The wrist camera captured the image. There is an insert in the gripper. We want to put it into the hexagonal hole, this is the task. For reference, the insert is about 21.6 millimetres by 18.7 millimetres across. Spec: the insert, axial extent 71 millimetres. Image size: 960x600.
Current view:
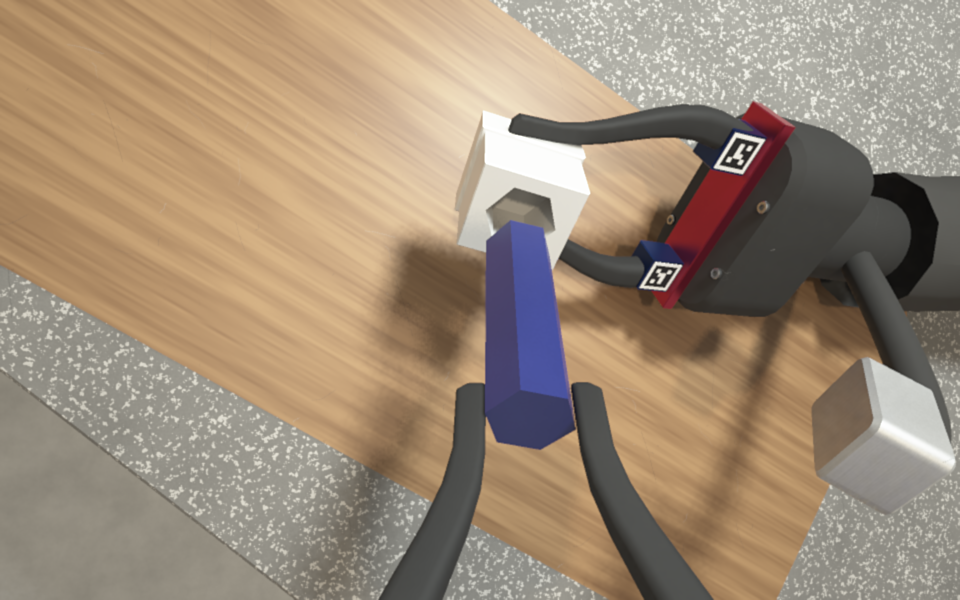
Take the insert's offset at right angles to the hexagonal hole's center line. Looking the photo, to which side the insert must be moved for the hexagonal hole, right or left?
Right
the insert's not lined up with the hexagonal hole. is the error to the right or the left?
to the left
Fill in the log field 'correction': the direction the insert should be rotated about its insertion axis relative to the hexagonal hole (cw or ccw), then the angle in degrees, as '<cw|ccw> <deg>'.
cw 3
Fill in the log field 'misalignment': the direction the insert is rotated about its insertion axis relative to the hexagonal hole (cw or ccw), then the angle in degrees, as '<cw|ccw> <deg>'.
ccw 3
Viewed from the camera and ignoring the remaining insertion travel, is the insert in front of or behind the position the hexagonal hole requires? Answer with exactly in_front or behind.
behind
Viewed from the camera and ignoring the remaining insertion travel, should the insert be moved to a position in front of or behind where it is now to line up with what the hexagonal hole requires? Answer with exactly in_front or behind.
in_front
